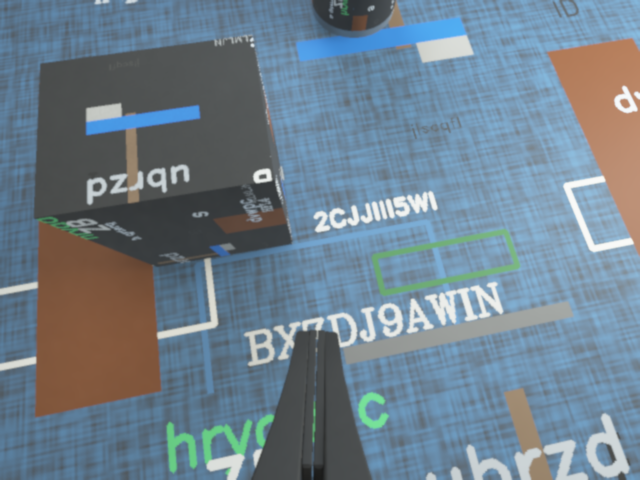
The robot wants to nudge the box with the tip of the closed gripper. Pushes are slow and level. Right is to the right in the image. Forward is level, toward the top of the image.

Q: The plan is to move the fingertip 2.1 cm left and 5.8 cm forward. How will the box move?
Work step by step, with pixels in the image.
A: The push goes from (317, 338) to (259, 173).
In the image, it goes mostly up.
The center of mass is at (195, 174). Projected to the push's height, it's at (176, 150).
The push's line passes right of the center of mass.
Pushing up, right of the center of mass, turns it counterclockwise.
Answer: It slides, and turns counterclockwise by about 15° (seen from above).
